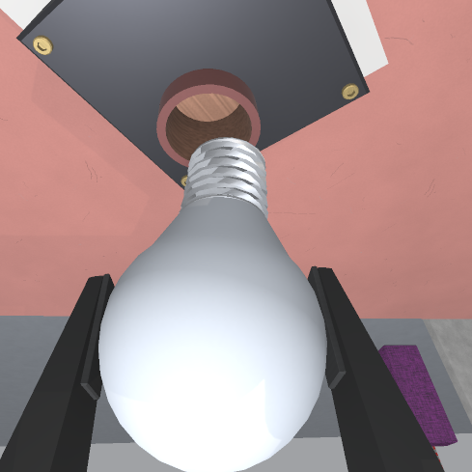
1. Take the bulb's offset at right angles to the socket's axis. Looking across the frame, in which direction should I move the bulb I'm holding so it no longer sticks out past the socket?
To the left.

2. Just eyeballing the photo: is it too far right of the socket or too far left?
It's too far right.

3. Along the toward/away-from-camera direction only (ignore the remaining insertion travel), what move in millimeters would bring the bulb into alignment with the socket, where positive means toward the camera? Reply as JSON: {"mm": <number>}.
{"mm": 12.1}

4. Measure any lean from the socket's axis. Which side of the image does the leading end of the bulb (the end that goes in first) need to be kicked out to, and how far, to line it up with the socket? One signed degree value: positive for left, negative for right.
7°

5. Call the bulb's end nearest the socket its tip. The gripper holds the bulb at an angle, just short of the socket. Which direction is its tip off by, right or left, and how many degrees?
Right, 7 degrees
